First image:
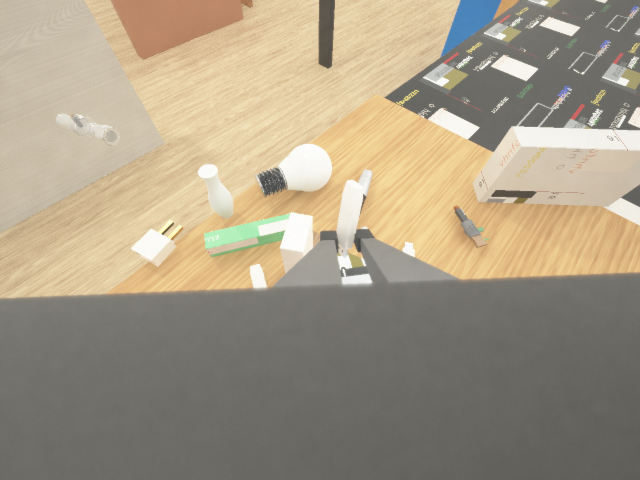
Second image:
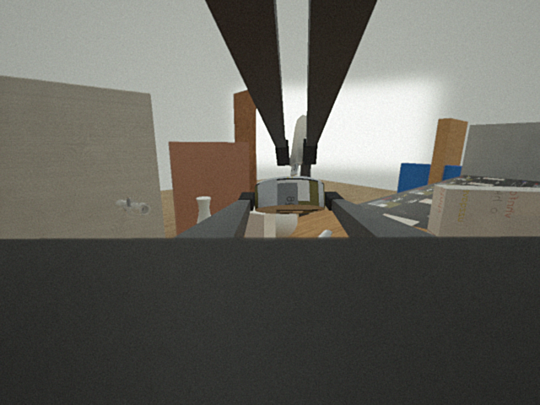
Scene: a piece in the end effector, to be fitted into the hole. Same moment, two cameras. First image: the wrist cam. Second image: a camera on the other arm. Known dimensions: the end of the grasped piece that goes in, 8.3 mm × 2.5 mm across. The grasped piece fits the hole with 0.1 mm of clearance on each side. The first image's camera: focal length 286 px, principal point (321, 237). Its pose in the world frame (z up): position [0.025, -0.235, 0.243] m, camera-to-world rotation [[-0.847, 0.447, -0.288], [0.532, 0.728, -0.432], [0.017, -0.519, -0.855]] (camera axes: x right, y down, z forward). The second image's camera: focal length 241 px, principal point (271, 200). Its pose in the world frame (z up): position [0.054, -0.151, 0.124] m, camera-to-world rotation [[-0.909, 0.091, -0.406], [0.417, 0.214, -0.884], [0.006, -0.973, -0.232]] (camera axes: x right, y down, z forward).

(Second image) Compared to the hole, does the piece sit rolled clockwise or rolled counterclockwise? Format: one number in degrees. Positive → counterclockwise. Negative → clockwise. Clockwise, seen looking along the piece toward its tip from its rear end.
21

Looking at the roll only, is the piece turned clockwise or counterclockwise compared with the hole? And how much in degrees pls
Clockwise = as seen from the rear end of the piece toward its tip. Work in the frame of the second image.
21° counterclockwise

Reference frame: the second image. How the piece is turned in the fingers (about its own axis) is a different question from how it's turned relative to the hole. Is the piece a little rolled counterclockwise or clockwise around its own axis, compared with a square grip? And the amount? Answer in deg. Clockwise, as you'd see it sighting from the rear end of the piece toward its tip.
28° counterclockwise

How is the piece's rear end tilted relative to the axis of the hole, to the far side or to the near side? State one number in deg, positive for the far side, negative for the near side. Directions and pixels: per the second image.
1

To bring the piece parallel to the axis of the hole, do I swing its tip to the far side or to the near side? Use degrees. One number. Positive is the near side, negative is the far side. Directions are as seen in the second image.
-1

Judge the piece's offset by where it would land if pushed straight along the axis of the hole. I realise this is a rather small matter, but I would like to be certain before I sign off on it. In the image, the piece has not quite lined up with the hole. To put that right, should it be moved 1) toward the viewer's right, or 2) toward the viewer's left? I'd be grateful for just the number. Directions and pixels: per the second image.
1

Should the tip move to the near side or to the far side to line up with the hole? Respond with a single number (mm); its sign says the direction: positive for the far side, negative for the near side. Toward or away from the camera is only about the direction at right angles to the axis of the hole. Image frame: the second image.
-5.6

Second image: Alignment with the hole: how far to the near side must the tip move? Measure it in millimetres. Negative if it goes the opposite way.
5.6

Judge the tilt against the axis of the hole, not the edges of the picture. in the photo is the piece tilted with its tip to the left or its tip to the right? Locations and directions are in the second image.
left

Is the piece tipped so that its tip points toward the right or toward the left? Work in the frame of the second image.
Its tip points toward the left.
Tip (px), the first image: (341, 253)
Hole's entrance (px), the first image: (344, 271)
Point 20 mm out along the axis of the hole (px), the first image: (344, 243)
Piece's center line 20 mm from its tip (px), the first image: (347, 223)
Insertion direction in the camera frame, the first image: [0.05, 0.81, 0.58]
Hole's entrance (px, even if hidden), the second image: (295, 185)
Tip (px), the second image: (293, 175)
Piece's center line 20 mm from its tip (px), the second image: (297, 147)
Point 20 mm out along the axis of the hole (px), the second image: (294, 155)
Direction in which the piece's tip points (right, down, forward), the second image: [-0.15, 0.97, -0.17]
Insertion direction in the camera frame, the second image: [0.01, 0.99, -0.17]
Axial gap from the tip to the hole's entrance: 8.4 mm
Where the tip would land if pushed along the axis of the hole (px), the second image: (294, 187)
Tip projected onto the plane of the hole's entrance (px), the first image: (341, 265)

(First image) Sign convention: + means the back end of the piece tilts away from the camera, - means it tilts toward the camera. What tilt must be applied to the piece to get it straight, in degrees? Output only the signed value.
-2
